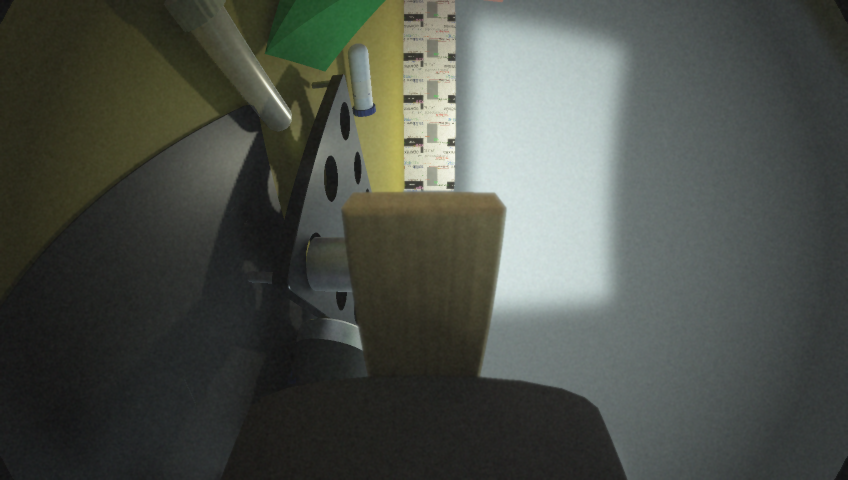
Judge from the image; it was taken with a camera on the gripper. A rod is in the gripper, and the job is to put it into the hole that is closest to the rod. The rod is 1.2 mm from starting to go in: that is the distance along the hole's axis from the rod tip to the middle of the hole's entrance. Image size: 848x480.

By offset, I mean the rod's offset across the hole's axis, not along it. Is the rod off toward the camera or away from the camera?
toward the camera
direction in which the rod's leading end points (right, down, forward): [-1.00, 0.00, 0.00]
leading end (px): [316, 264]
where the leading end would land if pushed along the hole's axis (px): [314, 263]
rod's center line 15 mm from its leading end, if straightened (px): [344, 264]
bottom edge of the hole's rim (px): [316, 287]
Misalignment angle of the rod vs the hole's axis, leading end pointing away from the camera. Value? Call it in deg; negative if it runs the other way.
0
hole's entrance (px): [316, 259]
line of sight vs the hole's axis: 69°
